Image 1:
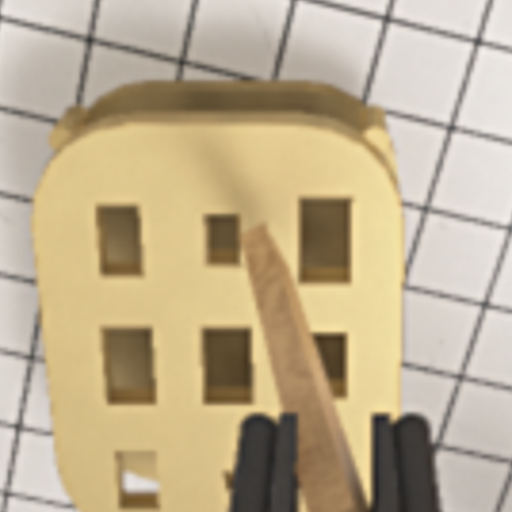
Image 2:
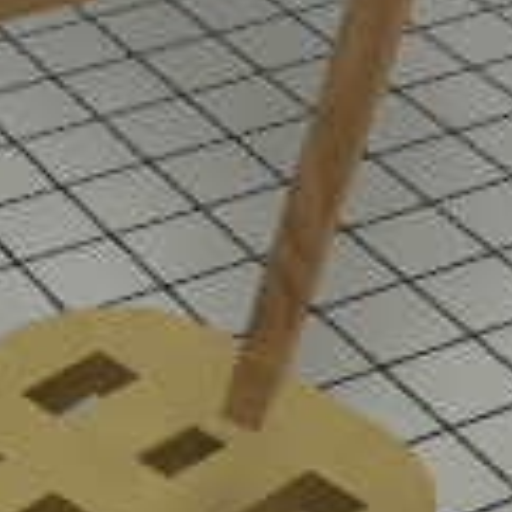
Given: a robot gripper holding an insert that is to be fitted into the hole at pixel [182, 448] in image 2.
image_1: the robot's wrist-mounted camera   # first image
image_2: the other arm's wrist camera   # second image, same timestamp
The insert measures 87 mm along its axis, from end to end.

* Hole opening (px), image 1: (222, 241)
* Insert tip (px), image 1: (263, 250)
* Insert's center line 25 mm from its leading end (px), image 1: (281, 309)
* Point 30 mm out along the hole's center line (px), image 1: (205, 319)
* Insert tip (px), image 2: (250, 402)
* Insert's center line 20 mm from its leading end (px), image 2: (297, 259)
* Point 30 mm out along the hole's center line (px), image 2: (198, 228)
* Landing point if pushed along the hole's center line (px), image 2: (243, 469)
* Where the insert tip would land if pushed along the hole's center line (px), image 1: (267, 227)

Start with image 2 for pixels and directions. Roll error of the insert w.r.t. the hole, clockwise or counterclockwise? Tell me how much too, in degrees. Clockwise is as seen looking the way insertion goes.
25.4° counterclockwise

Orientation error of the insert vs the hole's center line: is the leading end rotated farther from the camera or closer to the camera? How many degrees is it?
3.4° farther

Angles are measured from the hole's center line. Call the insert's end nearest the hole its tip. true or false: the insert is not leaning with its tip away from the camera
false

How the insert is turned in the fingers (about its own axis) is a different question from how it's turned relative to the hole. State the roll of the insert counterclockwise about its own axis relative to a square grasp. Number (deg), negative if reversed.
25.7

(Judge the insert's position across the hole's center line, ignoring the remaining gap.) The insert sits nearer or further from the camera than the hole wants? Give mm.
Nearer, 3 mm.

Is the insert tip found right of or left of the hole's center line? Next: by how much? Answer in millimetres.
8 mm right

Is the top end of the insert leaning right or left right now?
Right

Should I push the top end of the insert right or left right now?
Left
